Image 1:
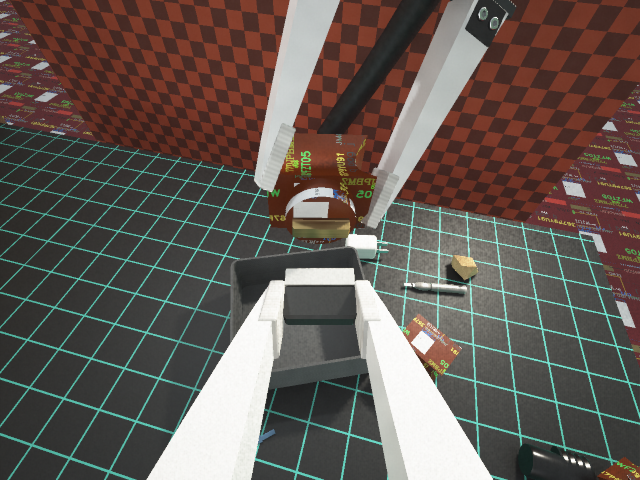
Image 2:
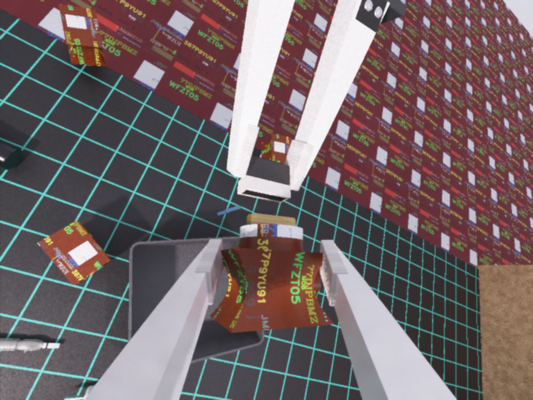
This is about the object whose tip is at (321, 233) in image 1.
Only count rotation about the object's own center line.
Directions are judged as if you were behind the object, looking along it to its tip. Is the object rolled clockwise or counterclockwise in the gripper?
Clockwise

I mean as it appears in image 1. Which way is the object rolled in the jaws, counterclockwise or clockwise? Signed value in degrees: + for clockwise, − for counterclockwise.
-26

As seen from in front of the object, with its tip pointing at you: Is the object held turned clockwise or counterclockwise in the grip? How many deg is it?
26 degrees counterclockwise

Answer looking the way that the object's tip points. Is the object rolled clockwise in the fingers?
Yes
